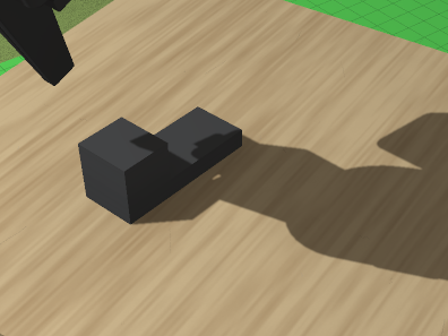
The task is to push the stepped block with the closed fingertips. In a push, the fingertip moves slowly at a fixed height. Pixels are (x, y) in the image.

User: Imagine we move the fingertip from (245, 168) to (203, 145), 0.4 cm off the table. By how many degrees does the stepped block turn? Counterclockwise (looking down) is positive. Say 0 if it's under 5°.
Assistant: 20
